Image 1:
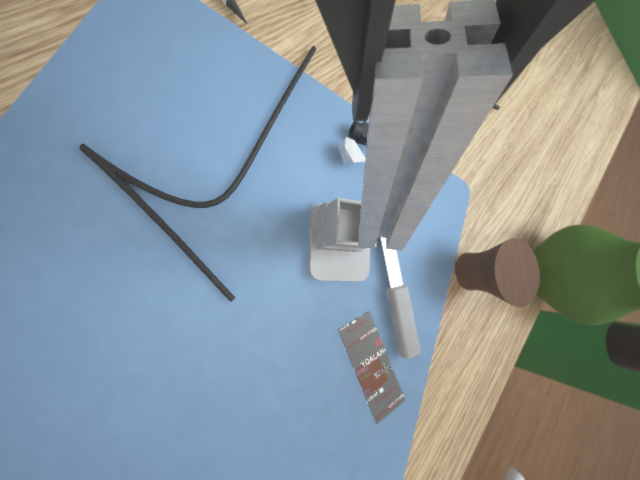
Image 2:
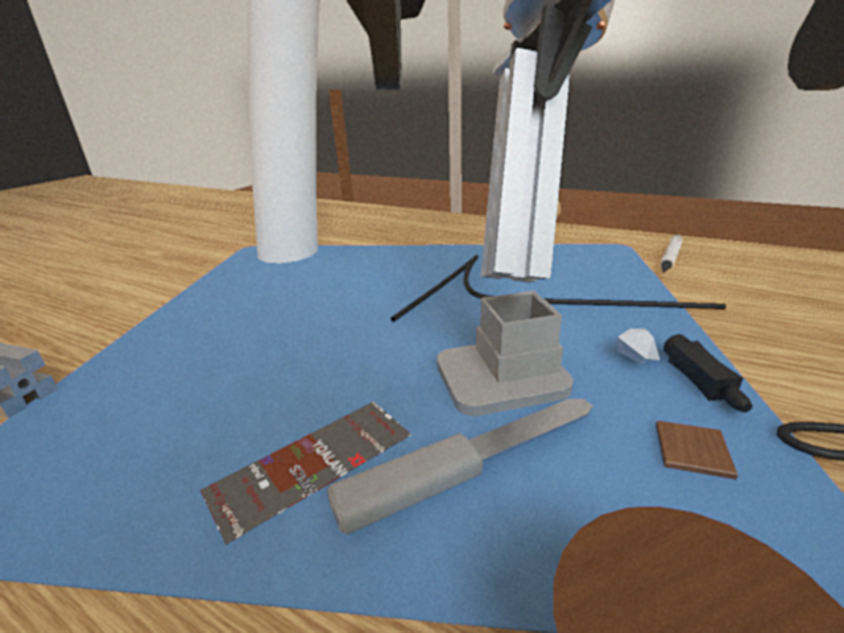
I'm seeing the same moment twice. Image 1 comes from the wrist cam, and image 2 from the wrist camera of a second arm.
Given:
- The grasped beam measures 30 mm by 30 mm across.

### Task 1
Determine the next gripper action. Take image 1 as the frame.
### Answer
Swing the grasped beam's back end 23° toward the bottom of the picture and 22° to the far side, pivoting on its leading end. Twist it 7° counterclockwise, as seen from its back end. Move the grasped beam 9 mm toward the top of the picture and 3 mm to the near side. Then push it straight in.
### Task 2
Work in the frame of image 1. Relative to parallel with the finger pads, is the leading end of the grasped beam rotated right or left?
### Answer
right
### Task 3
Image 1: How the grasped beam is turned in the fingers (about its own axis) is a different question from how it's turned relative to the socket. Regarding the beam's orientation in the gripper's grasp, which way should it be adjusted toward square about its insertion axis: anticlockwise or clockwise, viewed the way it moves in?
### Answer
Anticlockwise
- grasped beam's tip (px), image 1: (380, 229)
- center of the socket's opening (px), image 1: (357, 222)
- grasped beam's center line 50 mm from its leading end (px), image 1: (392, 189)
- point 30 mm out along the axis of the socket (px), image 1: (379, 215)
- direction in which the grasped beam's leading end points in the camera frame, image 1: [0.11, 0.37, 0.92]
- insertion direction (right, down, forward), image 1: [-0.35, 0.10, 0.93]
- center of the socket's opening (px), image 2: (519, 306)
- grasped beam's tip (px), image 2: (513, 277)
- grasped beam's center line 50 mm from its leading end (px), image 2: (521, 189)
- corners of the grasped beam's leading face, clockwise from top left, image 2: (480, 277), (495, 271), (549, 277), (529, 283)
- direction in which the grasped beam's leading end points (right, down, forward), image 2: [-0.10, 0.99, -0.03]
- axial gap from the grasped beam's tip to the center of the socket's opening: 22 mm
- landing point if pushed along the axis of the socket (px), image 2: (511, 312)
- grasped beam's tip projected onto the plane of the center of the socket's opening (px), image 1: (364, 233)
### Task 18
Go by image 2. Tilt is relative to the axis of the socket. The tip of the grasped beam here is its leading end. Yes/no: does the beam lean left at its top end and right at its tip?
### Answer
no
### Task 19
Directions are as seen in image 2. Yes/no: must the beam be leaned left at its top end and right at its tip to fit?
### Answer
yes
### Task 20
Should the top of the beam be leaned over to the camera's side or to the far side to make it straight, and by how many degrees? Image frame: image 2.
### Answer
To the camera's side, 31 degrees.
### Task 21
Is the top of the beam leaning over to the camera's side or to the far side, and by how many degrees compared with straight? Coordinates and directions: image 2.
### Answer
To the far side, 31 degrees.
